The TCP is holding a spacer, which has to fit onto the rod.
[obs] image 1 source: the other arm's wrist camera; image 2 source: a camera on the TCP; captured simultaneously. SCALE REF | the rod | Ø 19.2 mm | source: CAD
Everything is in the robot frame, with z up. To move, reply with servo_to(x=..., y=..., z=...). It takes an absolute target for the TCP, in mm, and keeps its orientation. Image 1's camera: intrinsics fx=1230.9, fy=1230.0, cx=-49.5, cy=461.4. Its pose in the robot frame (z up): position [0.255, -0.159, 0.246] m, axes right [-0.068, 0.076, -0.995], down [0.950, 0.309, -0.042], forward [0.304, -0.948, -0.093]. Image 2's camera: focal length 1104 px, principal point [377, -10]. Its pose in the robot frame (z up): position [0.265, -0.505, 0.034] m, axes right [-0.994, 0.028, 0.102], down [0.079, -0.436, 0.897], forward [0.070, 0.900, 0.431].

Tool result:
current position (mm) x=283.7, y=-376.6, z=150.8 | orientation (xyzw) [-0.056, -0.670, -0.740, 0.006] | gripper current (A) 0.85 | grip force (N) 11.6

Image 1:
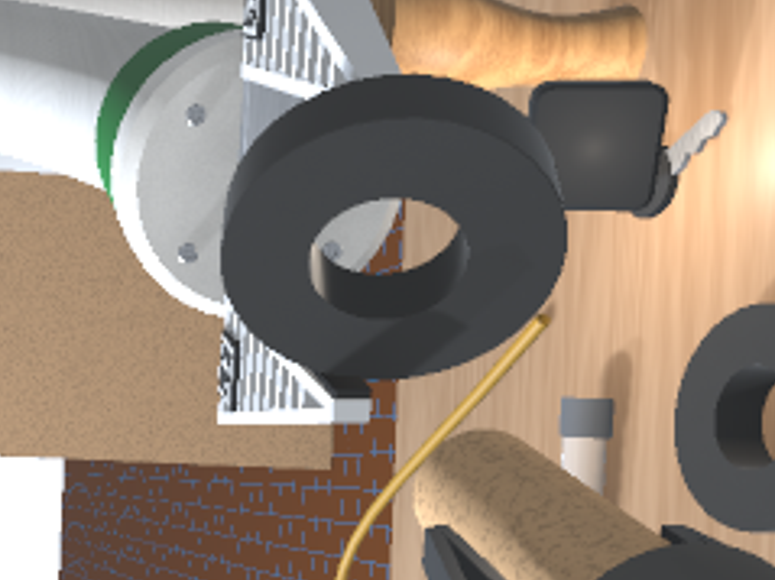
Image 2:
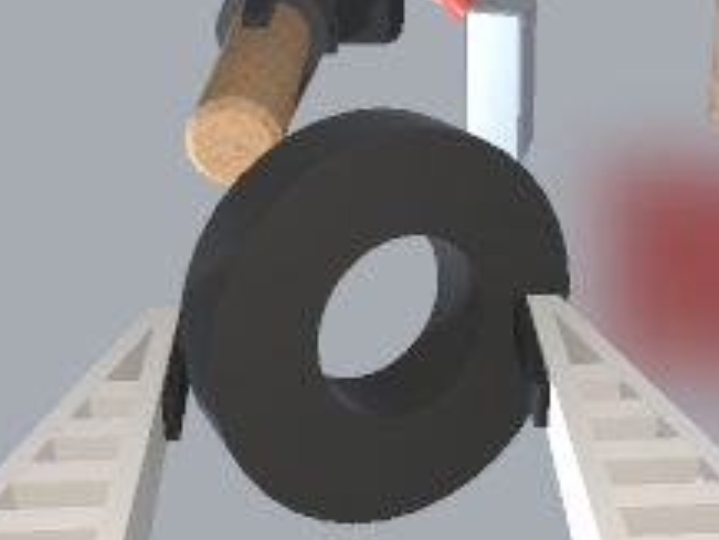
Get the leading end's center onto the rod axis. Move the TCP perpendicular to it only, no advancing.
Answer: servo_to(x=310.8, y=-376.2, z=146.7)
